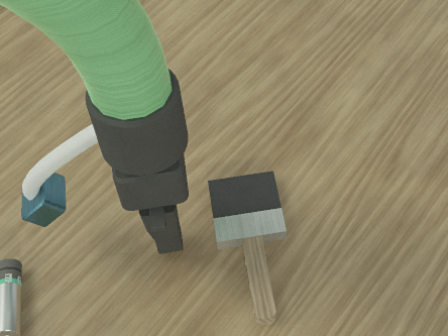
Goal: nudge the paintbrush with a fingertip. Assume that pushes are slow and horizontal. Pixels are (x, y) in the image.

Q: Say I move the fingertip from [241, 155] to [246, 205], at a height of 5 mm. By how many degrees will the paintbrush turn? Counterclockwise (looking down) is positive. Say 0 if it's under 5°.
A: 0
